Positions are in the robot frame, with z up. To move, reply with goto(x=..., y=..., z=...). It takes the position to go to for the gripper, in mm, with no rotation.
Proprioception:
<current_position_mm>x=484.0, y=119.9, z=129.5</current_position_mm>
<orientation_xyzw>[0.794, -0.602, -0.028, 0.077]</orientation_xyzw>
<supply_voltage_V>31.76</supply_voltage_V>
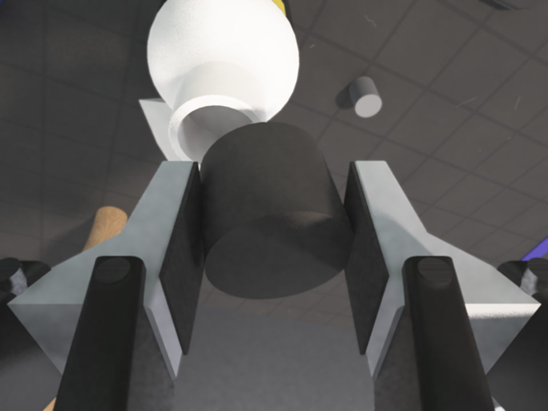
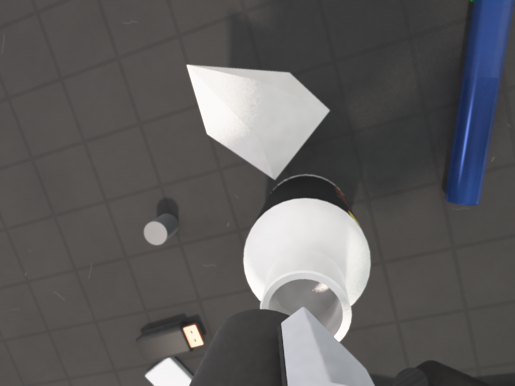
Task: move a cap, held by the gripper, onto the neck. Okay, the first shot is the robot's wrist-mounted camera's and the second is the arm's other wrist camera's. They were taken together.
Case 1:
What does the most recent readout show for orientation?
[0.794, -0.602, -0.028, 0.077]
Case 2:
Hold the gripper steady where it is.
goto(x=484.0, y=119.9, z=129.5)
